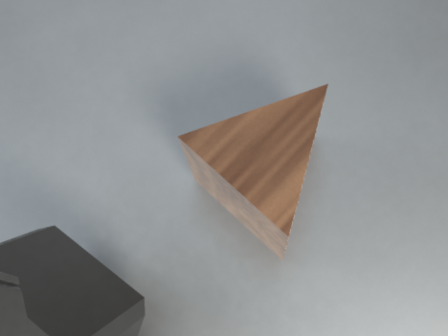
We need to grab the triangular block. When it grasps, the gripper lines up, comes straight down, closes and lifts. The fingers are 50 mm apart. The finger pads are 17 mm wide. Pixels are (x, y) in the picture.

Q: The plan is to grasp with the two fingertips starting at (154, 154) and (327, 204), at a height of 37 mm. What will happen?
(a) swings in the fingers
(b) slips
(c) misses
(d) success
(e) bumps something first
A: d
